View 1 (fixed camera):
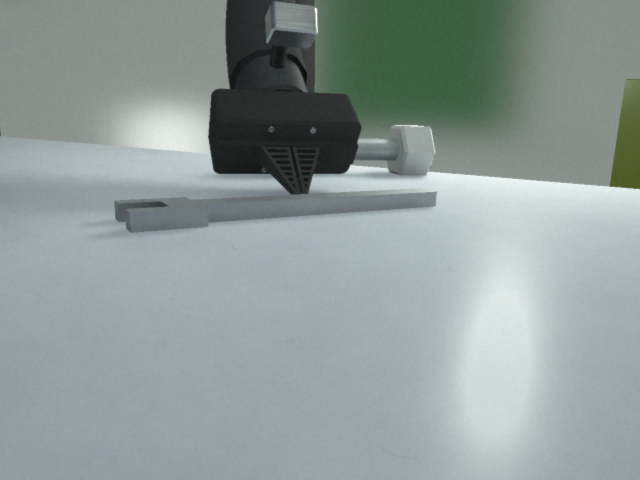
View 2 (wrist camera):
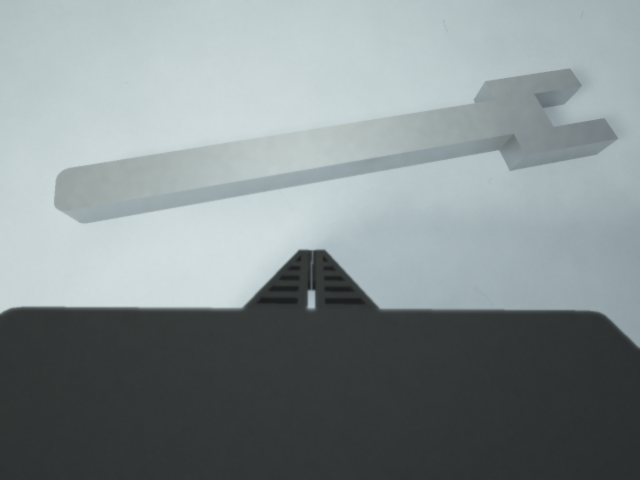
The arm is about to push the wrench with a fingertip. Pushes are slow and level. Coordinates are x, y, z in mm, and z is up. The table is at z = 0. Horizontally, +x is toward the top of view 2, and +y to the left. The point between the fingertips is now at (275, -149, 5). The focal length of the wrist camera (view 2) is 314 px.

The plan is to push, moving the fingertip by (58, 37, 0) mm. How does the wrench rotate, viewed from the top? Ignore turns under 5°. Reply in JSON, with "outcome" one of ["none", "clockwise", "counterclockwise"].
{"outcome": "clockwise"}

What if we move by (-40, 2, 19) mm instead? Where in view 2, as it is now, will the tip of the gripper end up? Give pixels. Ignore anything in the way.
(302, 368)

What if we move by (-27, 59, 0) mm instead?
(139, 328)

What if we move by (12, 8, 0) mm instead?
(292, 225)
